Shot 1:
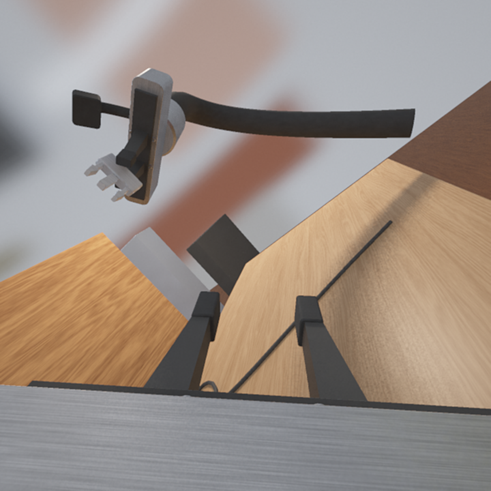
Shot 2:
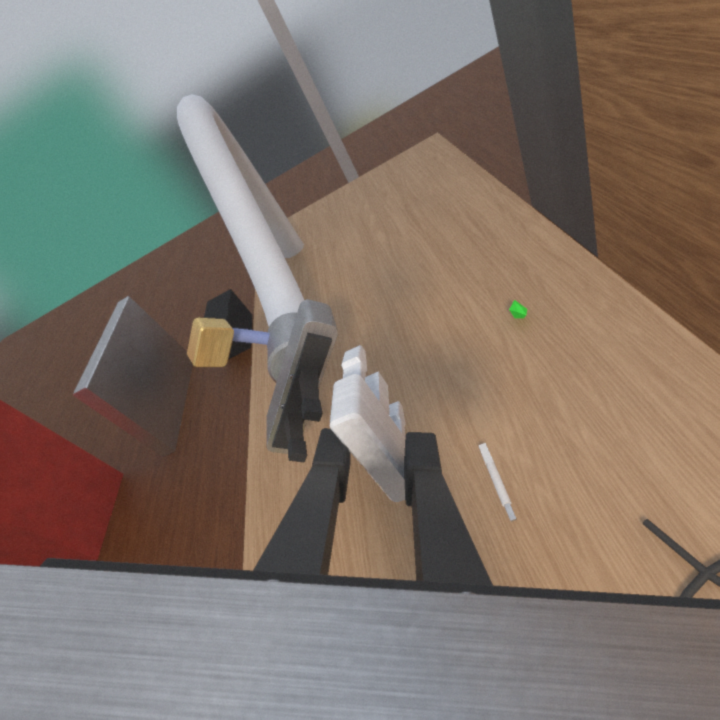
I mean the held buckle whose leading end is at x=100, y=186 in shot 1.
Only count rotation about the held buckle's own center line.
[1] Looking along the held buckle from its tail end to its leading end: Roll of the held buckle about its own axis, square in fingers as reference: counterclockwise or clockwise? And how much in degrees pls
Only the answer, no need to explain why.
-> counterclockwise, 29°
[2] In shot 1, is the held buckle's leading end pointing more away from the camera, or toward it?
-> toward
